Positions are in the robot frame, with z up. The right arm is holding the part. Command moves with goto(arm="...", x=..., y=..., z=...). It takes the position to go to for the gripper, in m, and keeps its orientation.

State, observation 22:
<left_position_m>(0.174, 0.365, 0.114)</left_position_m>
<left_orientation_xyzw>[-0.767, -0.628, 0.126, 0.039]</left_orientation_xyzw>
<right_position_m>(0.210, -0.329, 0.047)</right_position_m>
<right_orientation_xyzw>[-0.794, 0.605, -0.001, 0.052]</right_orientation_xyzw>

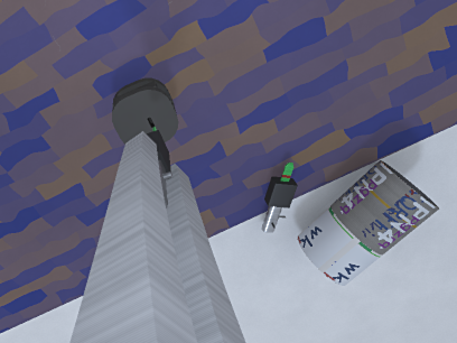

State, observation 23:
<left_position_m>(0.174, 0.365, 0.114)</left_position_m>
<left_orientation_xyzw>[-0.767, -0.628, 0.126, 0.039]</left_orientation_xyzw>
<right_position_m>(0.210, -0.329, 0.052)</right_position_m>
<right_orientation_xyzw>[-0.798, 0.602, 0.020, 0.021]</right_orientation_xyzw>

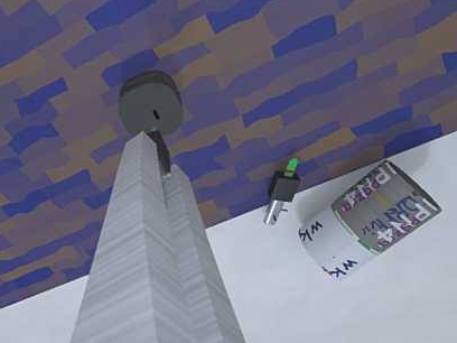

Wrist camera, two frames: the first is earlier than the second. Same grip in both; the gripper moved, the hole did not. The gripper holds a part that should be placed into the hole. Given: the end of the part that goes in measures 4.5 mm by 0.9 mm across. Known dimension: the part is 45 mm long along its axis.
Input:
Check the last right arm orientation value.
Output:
[-0.798, 0.602, 0.020, 0.021]
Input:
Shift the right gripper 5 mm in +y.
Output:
goto(arm="right", x=0.210, y=-0.324, z=0.052)
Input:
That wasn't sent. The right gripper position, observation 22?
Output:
(0.210, -0.329, 0.047)
